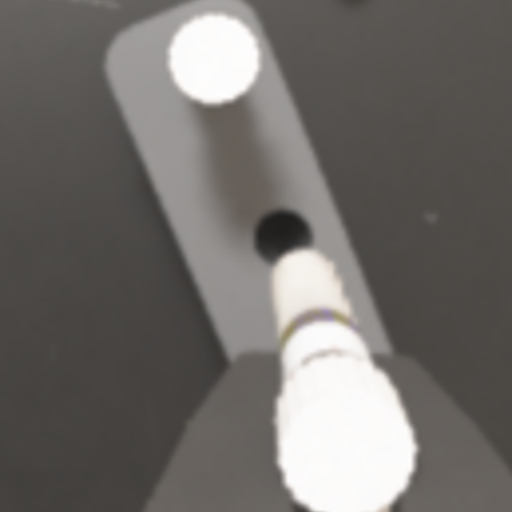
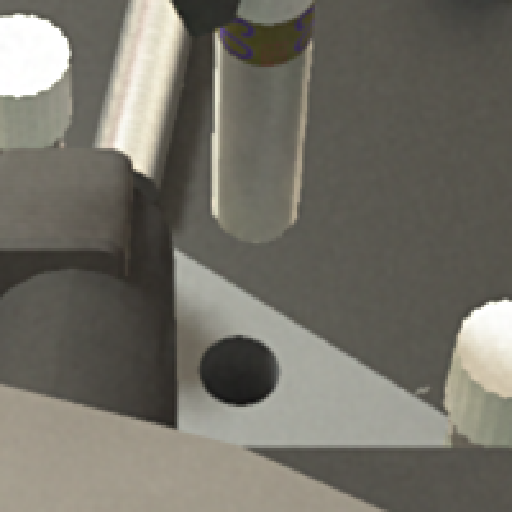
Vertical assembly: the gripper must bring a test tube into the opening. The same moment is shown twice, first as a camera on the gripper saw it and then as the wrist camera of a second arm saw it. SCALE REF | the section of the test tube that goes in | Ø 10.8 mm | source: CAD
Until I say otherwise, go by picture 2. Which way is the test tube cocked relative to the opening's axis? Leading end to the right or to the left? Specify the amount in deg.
right, 1 degree
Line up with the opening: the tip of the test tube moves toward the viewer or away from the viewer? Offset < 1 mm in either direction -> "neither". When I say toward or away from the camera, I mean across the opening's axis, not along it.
neither
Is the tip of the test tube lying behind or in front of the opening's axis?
in front
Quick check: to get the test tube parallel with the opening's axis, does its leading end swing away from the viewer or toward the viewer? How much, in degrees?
toward, 3 degrees
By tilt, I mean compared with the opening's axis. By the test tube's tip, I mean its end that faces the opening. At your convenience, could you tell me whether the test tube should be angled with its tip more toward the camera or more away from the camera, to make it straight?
Toward
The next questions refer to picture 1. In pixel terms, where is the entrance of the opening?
(283, 238)
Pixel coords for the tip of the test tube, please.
(304, 282)
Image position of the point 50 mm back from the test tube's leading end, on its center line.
(327, 371)
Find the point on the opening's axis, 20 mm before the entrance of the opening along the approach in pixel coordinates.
(292, 255)
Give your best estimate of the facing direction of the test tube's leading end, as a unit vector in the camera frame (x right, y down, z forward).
[-0.01, -0.34, 0.94]
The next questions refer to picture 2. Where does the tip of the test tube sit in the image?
(255, 209)
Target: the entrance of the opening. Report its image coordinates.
(239, 370)
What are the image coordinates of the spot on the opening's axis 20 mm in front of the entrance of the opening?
(245, 296)
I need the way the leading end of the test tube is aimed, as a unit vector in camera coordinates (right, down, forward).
[0.01, 0.57, 0.82]
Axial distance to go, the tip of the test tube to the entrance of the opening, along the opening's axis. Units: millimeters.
42 mm
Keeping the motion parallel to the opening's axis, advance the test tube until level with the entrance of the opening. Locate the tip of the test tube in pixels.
(242, 375)
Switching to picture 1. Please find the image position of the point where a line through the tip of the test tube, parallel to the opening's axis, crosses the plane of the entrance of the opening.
(282, 242)
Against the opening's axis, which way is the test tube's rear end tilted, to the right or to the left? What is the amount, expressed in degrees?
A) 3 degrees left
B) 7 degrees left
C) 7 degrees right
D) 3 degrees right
A
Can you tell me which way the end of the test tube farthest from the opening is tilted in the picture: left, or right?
Left
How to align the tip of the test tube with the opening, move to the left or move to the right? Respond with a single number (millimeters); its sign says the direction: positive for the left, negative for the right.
0
